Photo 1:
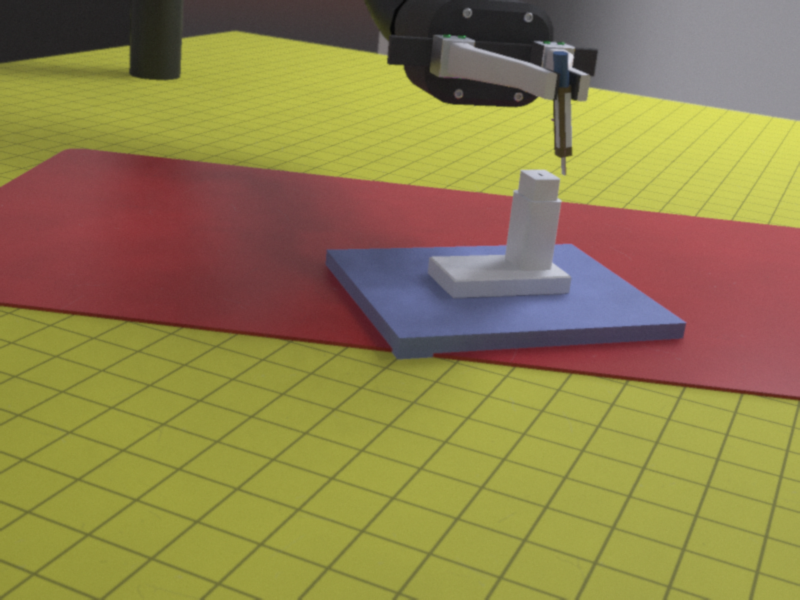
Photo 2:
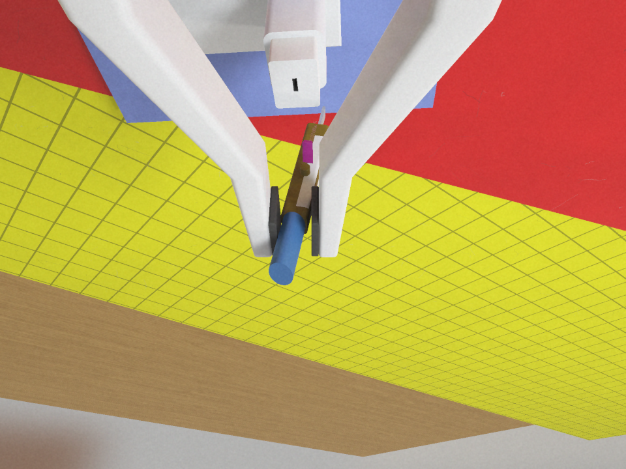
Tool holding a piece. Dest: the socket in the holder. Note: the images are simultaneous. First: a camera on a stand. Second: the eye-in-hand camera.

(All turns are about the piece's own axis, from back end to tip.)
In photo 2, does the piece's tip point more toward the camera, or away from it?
away
